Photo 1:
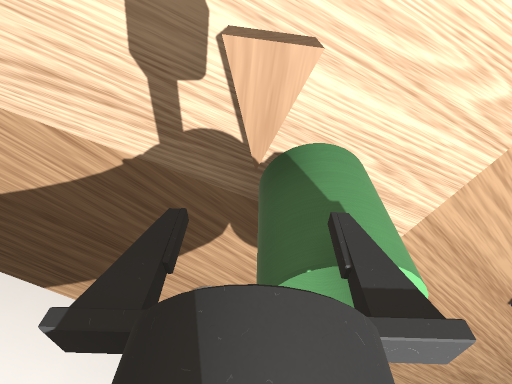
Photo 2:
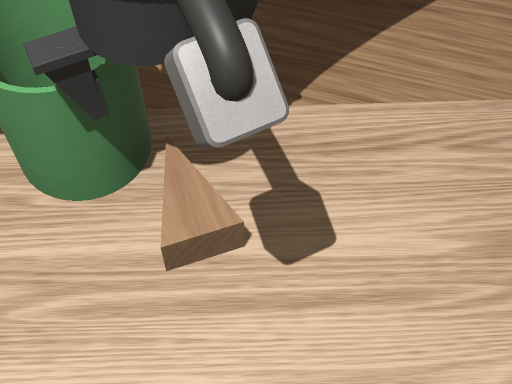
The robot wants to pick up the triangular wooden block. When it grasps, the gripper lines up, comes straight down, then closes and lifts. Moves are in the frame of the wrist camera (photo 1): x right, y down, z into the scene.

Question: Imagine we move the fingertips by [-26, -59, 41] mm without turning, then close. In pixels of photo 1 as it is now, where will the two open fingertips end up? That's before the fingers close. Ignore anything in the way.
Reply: [161, 104] and [264, 106]

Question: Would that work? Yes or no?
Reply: No
